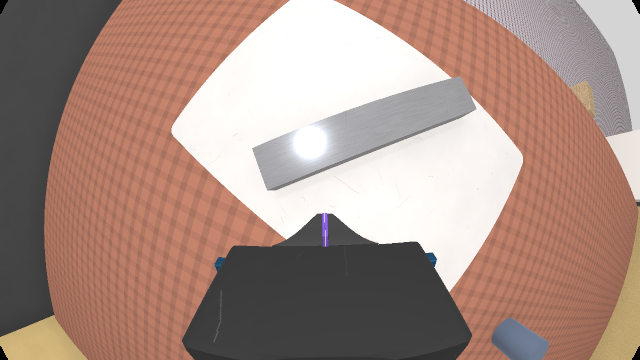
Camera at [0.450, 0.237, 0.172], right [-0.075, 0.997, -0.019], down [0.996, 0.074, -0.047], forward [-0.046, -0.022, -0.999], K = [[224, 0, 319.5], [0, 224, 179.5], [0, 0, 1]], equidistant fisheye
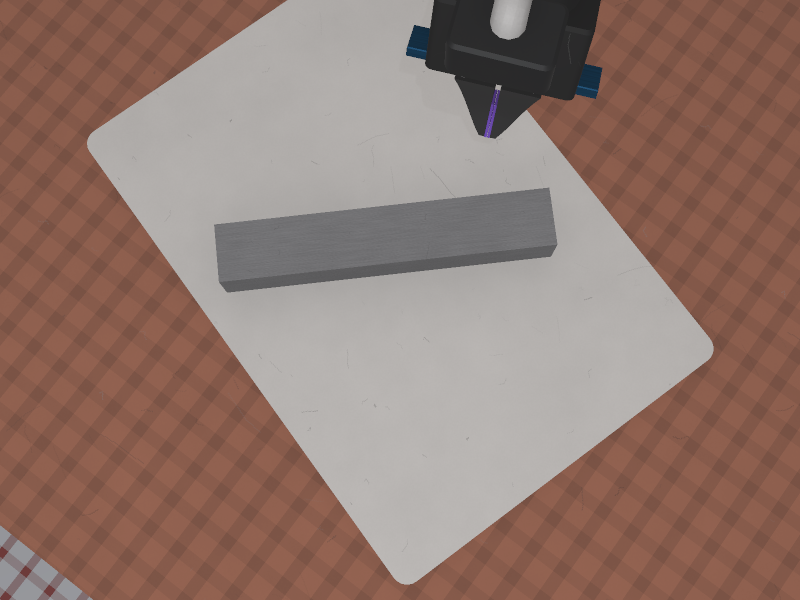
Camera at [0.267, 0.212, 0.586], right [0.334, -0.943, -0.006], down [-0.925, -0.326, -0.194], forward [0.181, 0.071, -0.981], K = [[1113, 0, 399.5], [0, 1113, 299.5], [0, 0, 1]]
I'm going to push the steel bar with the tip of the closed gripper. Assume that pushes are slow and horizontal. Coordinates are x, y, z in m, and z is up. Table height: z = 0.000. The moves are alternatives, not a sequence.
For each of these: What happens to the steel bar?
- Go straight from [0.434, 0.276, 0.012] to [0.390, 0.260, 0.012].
It slides, and turns clockwise by about 20° (seen from above).
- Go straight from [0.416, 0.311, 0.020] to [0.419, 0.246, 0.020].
It slides, and turns clockwise by about 10° (seen from above).
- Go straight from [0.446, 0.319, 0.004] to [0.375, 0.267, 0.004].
It slides, and turns counterclockwise by about 25° (seen from above).
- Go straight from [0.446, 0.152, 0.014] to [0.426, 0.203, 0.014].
It slides along with almost no turn.
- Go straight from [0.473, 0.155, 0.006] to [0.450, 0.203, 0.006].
It slides along with almost no turn.
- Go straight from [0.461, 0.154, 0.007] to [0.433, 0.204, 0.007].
It slides along with almost no turn.
